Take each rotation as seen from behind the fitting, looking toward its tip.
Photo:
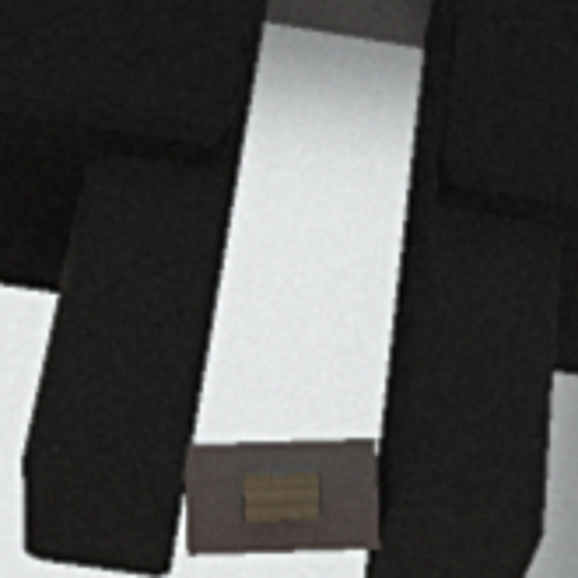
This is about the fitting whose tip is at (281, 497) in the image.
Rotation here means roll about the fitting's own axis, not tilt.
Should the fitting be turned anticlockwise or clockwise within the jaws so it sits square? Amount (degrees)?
10° anticlockwise

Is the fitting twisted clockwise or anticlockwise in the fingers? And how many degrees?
10° clockwise
